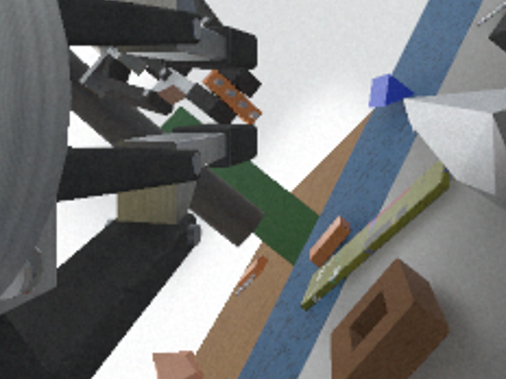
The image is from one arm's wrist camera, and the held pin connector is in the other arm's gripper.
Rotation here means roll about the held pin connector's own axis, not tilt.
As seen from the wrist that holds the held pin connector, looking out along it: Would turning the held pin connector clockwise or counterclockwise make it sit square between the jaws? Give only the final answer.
clockwise
